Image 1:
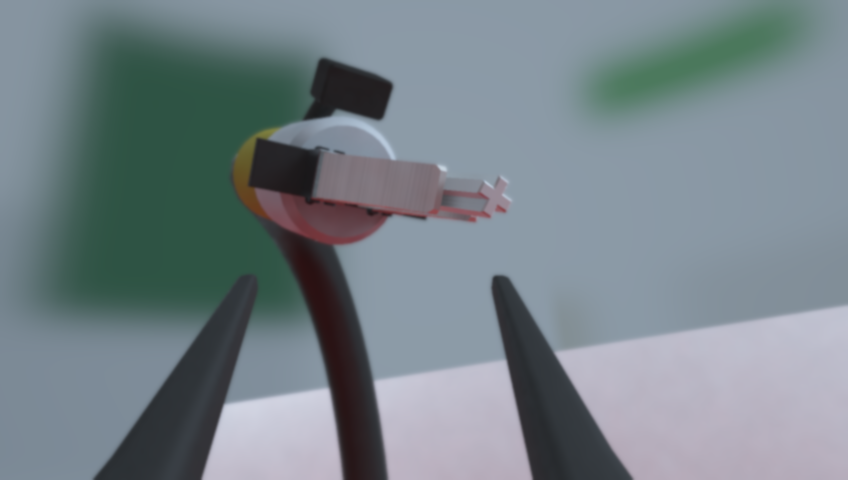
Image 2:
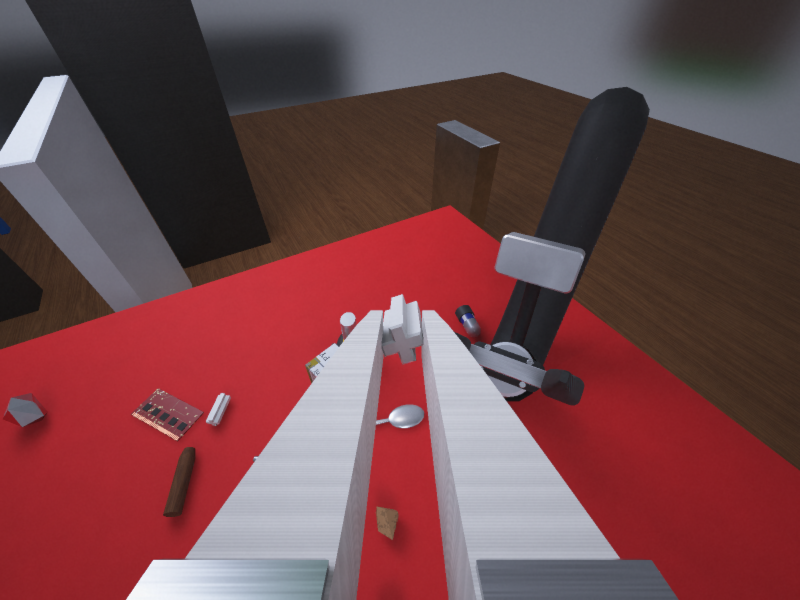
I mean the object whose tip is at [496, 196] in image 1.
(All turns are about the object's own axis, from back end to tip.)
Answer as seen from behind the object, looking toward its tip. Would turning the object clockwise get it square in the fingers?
yes
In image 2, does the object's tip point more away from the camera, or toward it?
away
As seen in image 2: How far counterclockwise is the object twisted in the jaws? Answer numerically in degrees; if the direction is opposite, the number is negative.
18.7
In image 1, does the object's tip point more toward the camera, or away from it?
toward
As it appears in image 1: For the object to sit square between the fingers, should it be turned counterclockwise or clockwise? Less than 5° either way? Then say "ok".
counterclockwise
